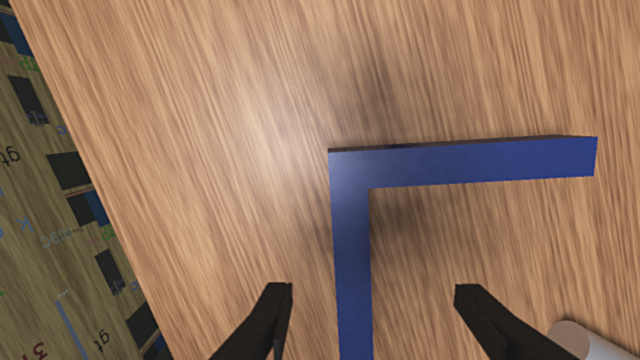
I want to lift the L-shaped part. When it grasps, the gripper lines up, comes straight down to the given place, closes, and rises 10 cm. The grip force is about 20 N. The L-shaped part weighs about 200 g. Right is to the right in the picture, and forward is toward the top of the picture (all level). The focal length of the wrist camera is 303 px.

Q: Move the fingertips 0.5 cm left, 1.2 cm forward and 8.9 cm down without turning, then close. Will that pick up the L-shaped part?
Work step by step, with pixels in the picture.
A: Open fingertips: [300, 207] and [395, 207]
Their height above the table: 1.2 cm
Way in: clear.
The fingers overlap it by 2.2 cm from their tips.
Width at the pads: 2.3 cm
Once gripped, the pads press on it head-on.
Weight: about 200 g
Center of mass: [404, 209], 3.8 cm horizontally from the middle of where it's gripped
The pads can hold that.
Answer: Yes

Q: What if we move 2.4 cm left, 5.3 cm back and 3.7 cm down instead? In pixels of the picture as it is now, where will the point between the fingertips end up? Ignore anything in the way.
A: [316, 342]

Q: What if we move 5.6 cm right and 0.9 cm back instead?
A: [507, 315]

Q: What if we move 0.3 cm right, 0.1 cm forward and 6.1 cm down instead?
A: [362, 237]

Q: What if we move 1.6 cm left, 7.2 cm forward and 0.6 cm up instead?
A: [334, 114]

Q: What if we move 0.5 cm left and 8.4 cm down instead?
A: [347, 225]

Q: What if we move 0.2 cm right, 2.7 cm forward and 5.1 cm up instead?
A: [416, 312]

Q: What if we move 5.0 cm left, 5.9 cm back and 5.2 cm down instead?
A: [277, 333]
